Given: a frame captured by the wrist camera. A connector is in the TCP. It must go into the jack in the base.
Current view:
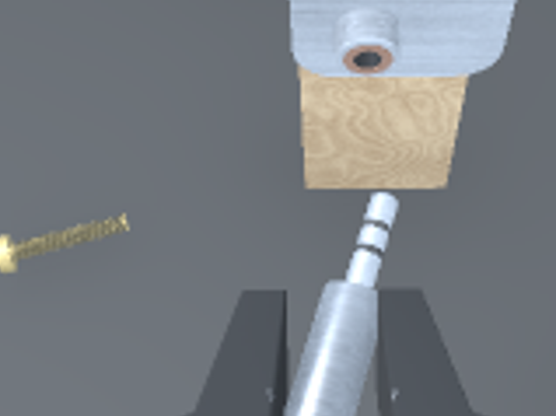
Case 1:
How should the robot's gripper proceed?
Tilt the connector's tail end 17 degrees right, pivoting on its tip. Shift the connector 1.8 mm left and 1.4 mm closer to the camera. Then push it straight in.
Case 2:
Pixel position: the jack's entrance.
(368, 59)
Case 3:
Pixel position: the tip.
(385, 197)
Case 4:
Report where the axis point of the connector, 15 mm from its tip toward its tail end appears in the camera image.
(353, 302)
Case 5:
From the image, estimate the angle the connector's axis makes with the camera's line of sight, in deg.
63
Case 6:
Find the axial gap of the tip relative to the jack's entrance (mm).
20.6
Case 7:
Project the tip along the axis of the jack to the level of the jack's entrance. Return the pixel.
(381, 65)
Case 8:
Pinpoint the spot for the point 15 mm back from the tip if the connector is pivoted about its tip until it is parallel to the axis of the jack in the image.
(389, 306)
